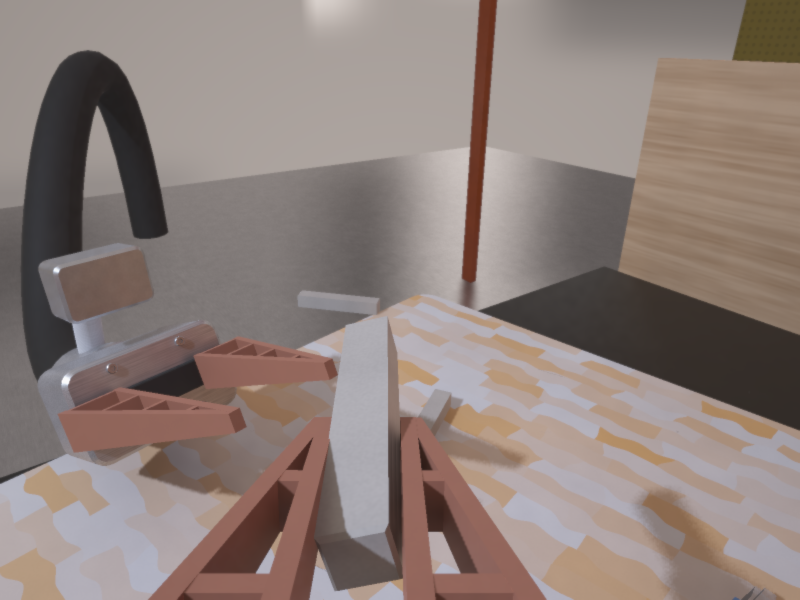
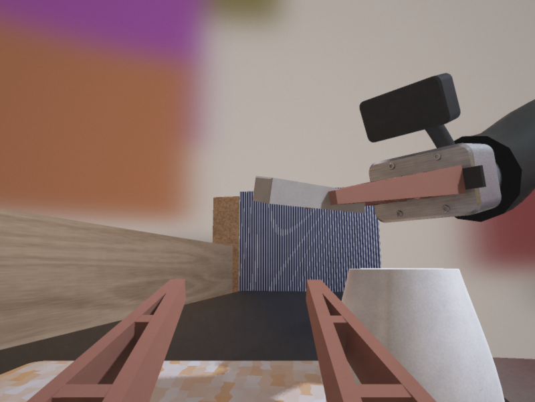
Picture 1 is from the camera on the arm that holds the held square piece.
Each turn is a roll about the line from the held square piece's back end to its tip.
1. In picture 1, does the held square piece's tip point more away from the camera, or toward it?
away
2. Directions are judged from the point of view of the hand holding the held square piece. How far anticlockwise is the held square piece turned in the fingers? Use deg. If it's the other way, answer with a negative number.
+14
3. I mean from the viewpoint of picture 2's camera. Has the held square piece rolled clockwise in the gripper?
yes
